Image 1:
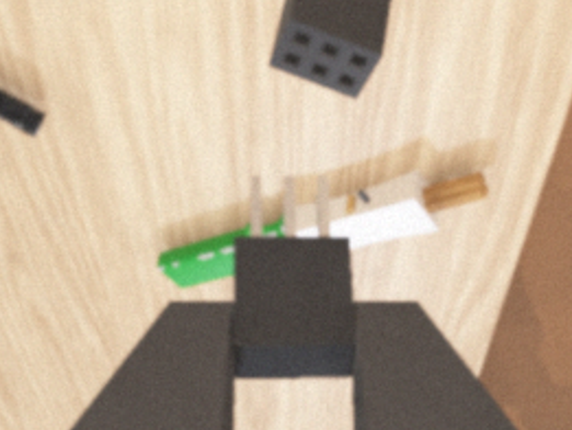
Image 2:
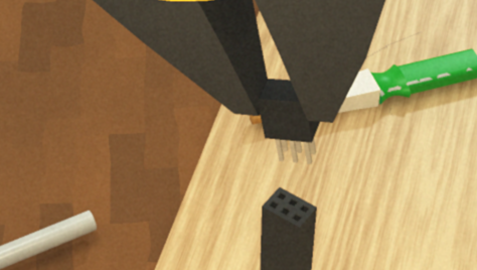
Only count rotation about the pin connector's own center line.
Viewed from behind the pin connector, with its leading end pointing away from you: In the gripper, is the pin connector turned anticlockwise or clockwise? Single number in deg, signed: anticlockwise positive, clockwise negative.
-1.5
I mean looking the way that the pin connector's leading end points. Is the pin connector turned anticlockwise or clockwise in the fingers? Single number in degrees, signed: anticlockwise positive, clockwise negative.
-1.5
